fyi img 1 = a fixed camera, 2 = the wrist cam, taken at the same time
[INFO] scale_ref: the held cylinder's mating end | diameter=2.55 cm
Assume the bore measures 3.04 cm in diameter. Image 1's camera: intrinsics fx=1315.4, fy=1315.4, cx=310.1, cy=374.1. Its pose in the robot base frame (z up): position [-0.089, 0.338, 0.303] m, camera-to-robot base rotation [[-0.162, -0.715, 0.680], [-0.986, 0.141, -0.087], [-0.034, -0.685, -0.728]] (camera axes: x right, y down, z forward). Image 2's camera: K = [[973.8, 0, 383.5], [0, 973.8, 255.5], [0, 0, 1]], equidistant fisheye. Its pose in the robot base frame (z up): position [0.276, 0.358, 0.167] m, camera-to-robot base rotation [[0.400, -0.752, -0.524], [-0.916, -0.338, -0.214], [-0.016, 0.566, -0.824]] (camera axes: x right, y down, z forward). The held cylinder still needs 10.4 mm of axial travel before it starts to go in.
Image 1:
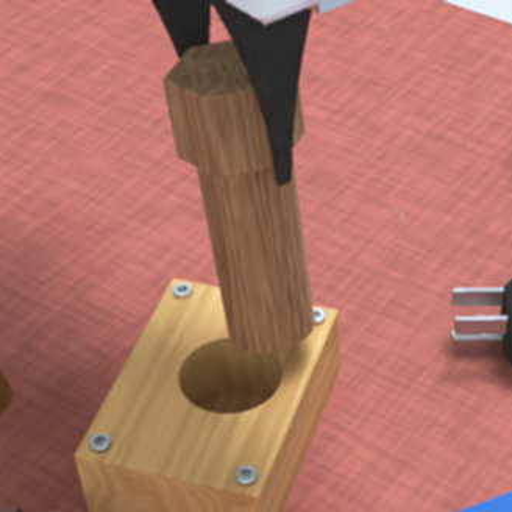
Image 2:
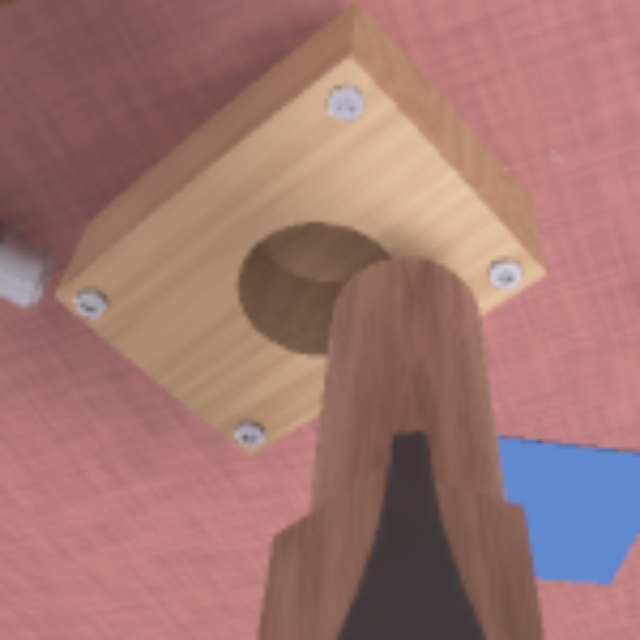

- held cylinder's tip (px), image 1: (271, 325)
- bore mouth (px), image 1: (230, 374)
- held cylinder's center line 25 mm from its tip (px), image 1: (259, 254)
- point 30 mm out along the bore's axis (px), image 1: (221, 299)
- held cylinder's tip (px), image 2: (406, 323)
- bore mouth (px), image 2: (320, 293)
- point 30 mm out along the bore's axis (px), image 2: (307, 407)
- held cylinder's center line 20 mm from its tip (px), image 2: (407, 389)
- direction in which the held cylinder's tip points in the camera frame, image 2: [0.01, -0.44, 0.90]
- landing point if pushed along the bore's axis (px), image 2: (406, 287)
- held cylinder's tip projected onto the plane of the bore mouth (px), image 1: (273, 350)

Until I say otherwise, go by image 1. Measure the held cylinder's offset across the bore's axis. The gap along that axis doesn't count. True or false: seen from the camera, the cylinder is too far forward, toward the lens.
False

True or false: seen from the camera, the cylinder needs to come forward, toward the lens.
True

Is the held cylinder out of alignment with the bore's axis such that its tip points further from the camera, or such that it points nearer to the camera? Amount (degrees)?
7.3 degrees nearer

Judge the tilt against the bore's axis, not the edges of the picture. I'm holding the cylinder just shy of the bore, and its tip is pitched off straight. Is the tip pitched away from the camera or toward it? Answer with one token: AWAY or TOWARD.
TOWARD

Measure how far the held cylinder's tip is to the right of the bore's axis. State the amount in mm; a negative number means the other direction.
13.1

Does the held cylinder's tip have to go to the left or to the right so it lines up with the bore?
left

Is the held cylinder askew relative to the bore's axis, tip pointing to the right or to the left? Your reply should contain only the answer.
right

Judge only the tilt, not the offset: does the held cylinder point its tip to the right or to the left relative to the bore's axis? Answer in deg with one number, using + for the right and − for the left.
3.7

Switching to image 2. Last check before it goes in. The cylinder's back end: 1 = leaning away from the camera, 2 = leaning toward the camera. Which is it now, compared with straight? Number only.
2
